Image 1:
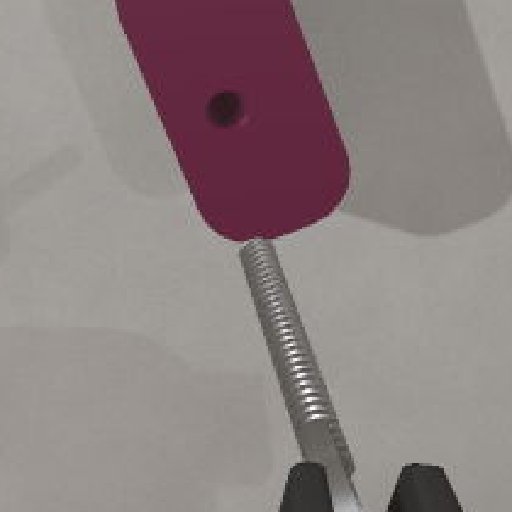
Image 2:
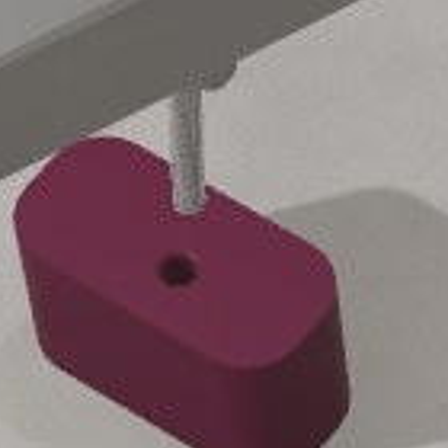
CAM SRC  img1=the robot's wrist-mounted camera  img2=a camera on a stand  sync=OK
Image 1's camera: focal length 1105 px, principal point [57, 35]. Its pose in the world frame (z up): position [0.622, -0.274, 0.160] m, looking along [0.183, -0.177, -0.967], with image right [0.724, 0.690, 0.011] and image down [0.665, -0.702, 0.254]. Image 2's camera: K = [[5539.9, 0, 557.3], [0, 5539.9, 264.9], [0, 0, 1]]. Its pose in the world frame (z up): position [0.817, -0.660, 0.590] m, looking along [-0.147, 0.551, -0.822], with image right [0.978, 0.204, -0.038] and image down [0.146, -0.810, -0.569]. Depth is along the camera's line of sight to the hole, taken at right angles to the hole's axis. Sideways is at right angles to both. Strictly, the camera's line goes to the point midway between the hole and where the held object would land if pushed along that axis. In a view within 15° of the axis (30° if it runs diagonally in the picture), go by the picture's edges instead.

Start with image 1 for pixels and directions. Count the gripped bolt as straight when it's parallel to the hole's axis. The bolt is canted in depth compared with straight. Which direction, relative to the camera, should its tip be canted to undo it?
Away from the camera
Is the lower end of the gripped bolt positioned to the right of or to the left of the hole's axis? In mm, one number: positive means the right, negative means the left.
-3.8
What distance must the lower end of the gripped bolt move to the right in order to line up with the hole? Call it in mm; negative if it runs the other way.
+3.8
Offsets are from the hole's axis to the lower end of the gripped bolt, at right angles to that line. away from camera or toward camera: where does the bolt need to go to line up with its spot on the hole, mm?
toward camera, 7.1 mm
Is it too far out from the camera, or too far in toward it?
Too far out from the camera, 7.1 mm.
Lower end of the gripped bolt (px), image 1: [256, 251]
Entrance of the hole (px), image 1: [227, 110]
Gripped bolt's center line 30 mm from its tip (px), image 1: [324, 449]
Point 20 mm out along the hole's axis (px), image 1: [256, 168]
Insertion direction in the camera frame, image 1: [-0.01, -0.25, 0.97]
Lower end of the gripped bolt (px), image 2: [189, 202]
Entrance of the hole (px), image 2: [178, 269]
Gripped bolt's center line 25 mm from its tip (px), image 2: [184, 95]
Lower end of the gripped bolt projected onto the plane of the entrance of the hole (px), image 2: [207, 315]
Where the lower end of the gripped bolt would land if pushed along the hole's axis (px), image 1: [222, 169]
